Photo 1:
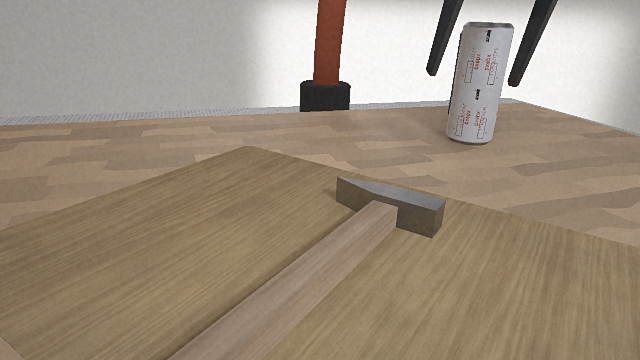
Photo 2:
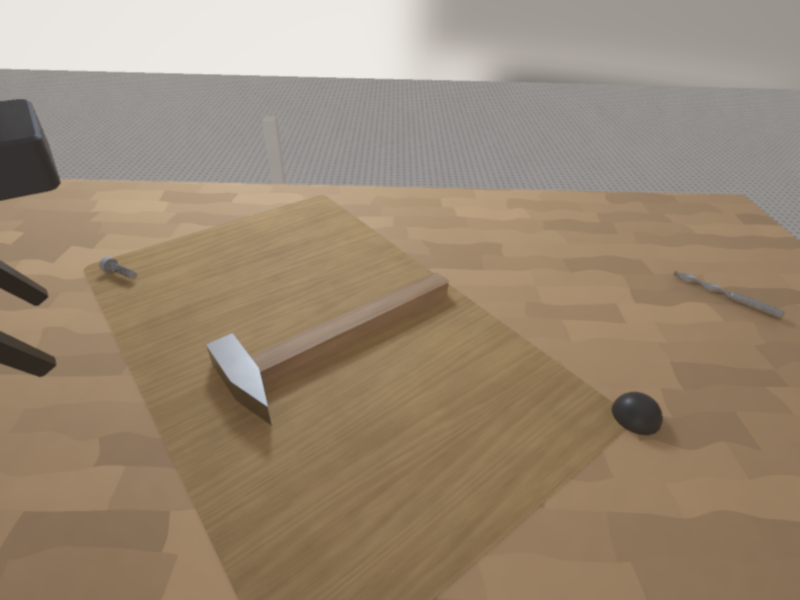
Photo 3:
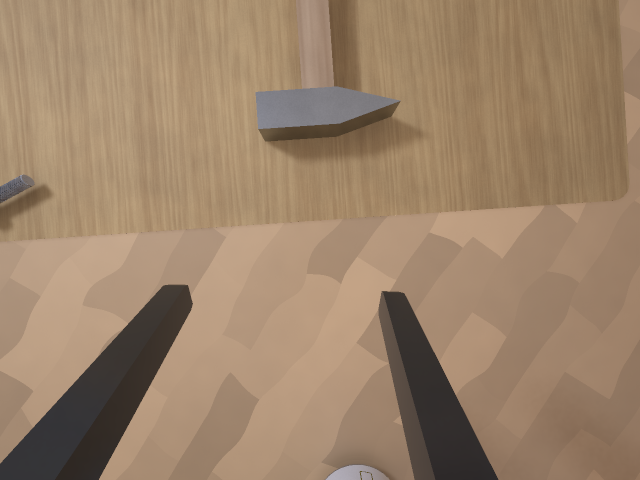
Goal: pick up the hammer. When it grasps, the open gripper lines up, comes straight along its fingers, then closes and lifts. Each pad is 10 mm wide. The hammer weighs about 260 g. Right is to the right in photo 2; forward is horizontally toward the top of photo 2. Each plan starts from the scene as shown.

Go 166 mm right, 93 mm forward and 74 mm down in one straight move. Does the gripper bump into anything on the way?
No.

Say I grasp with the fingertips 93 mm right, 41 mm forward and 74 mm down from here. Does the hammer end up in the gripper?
No
